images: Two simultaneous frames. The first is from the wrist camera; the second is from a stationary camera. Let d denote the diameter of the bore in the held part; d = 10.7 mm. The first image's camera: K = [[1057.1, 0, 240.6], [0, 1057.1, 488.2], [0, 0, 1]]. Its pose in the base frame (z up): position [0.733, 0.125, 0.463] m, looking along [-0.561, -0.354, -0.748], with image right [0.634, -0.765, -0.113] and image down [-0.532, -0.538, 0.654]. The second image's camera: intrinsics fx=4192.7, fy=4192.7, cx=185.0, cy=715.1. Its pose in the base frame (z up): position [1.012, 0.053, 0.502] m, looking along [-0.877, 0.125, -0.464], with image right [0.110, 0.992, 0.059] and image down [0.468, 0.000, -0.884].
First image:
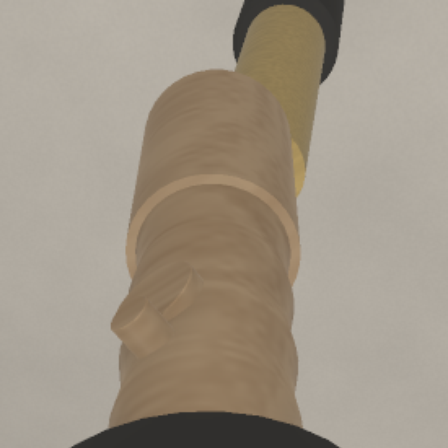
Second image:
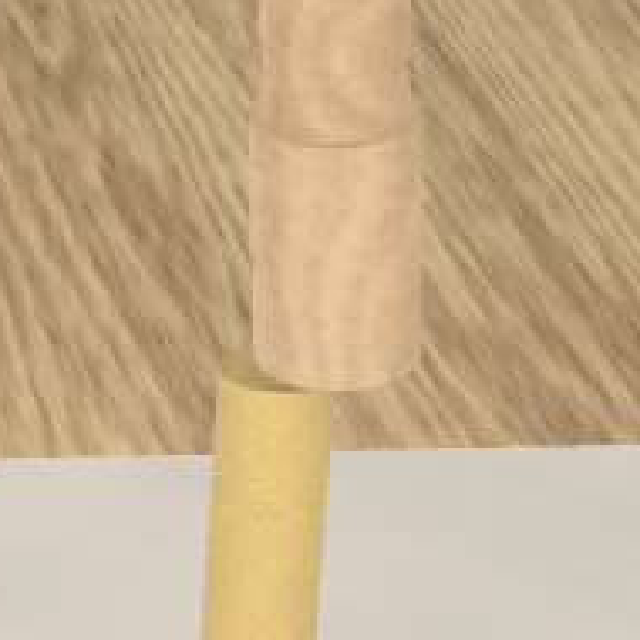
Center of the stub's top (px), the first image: (254, 171)
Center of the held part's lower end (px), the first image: (217, 142)
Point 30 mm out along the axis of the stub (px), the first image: (214, 338)
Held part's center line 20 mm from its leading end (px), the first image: (213, 244)
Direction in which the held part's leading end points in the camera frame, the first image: [0.00, -0.66, 0.75]
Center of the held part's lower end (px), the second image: (337, 355)
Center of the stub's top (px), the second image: (278, 369)
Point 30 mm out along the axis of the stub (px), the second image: (303, 24)
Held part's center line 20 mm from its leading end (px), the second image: (336, 134)
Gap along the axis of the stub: 1.5 mm
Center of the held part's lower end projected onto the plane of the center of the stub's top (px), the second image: (335, 372)
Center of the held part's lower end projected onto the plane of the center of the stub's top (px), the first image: (219, 135)

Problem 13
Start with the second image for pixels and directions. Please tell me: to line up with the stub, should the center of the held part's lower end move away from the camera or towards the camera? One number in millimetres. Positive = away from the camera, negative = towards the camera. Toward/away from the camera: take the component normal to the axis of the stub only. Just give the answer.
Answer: -0.4

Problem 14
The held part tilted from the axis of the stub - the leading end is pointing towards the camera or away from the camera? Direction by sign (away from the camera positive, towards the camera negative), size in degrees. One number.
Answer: +5

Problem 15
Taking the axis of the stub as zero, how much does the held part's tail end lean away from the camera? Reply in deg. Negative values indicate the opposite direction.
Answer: -5

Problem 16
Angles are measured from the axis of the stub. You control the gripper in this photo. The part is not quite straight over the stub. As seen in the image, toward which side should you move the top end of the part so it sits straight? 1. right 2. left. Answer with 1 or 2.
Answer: 1

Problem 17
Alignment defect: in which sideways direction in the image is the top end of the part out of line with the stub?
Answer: Left
